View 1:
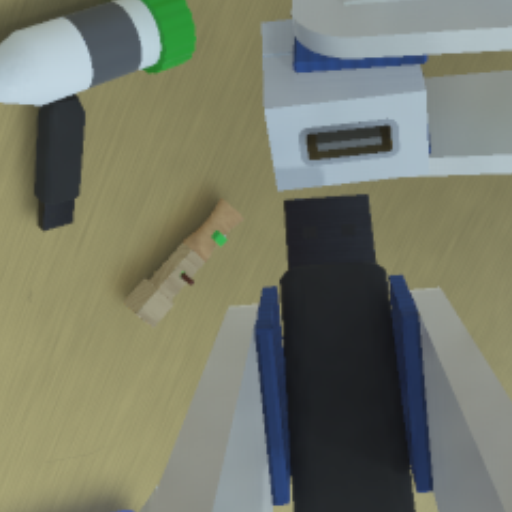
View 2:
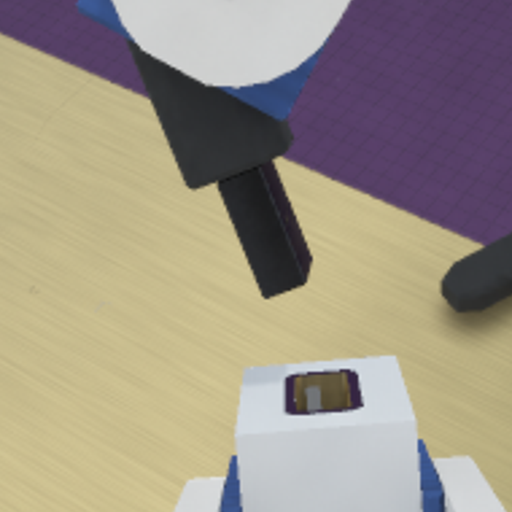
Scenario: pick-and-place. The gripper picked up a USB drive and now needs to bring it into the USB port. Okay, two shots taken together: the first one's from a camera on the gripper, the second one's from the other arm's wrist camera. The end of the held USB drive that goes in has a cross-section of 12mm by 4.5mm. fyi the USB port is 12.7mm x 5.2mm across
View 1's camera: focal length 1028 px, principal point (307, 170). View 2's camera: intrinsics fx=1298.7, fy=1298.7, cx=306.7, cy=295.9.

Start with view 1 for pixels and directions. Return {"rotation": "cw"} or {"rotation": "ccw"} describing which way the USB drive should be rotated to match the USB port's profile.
{"rotation": "ccw"}

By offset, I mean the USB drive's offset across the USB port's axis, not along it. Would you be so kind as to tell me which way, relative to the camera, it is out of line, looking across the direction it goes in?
Away from the camera

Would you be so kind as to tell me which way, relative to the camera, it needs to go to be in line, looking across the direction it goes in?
Toward the camera

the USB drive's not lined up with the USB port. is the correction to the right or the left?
to the right

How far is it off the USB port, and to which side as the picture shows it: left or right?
4.3 mm to the left

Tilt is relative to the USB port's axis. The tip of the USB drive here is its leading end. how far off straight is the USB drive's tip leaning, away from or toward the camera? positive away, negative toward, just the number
-17°

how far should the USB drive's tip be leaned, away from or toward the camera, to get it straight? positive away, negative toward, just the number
+17°
